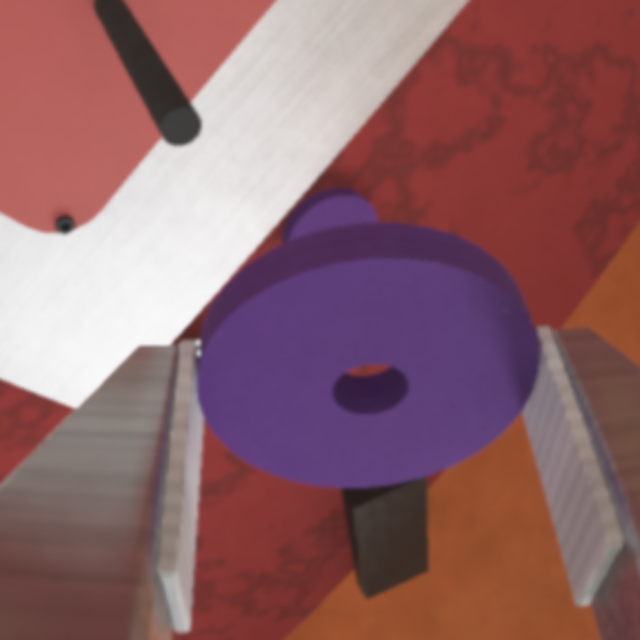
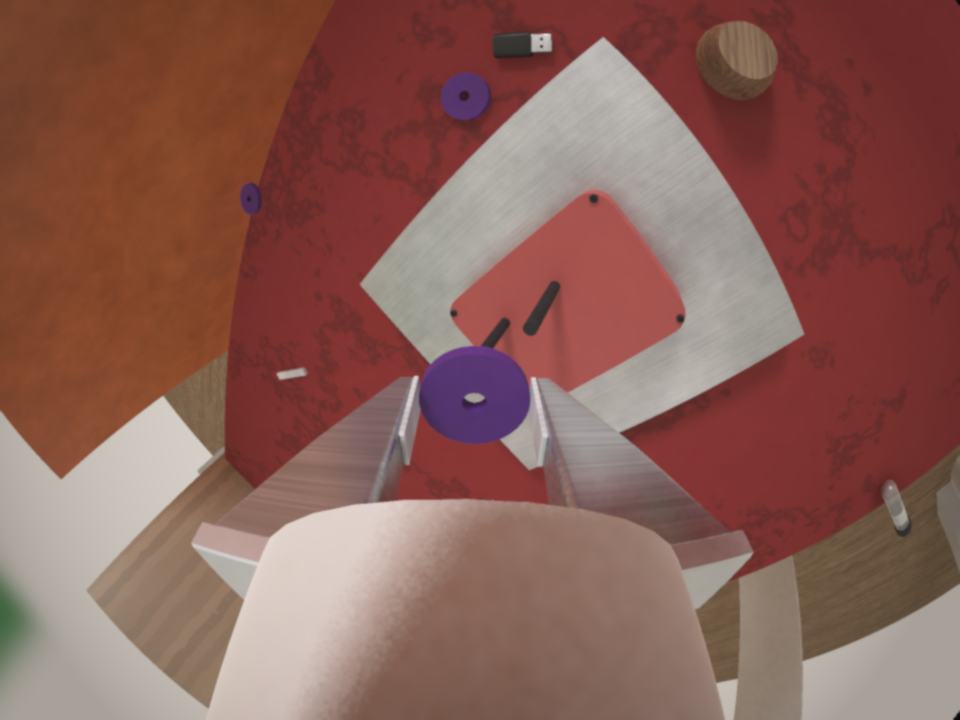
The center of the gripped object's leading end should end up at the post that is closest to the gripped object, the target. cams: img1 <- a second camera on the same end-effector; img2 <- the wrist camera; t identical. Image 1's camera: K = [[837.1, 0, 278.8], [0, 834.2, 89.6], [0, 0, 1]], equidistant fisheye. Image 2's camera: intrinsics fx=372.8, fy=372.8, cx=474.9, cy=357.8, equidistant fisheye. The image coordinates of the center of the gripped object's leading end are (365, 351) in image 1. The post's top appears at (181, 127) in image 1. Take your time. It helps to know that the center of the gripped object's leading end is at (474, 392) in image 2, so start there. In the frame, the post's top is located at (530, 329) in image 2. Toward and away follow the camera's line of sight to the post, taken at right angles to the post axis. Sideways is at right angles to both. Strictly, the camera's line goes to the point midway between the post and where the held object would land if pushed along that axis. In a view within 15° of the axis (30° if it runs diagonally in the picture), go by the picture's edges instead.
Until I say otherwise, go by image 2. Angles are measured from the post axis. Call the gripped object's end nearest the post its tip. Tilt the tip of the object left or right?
Right

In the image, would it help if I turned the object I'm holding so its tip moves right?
Yes

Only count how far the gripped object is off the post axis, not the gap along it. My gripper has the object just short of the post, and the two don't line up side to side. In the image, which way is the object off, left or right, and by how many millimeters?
Left, 4 mm

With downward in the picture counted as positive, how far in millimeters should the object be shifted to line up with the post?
+1 mm

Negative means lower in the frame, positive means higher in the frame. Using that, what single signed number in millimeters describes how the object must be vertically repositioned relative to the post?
-1 mm
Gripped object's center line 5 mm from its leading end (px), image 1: (370, 388)
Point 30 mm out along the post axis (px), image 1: (254, 246)
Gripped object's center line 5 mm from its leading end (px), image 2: (474, 402)
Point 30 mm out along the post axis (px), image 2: (508, 366)
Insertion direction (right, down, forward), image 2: [0.37, -0.49, 0.79]
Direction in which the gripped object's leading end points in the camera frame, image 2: [0.01, -0.51, 0.86]
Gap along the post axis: 49 mm
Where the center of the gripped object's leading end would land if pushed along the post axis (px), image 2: (519, 324)
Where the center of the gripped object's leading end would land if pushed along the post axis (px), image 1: (211, 127)
